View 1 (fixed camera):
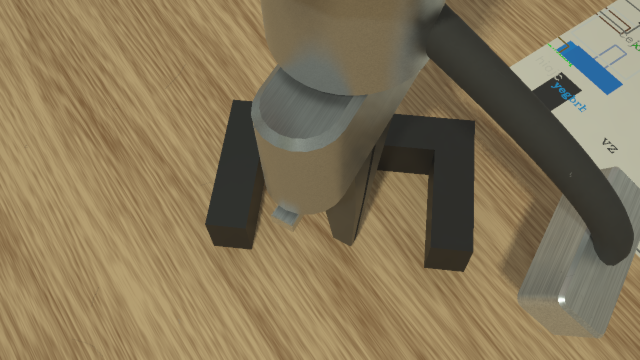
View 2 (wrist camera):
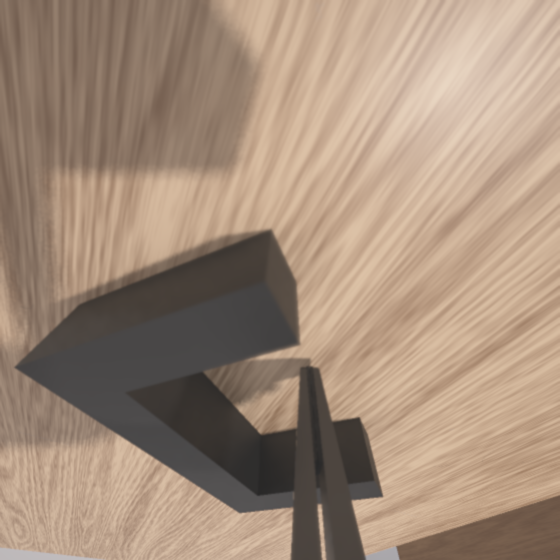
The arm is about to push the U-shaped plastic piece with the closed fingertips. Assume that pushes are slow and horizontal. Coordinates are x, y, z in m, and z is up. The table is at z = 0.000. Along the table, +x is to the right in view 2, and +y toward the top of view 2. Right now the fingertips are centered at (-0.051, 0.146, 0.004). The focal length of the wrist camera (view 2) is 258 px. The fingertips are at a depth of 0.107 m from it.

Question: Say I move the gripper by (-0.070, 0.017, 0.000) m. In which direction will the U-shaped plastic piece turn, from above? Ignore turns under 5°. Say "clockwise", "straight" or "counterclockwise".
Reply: counterclockwise
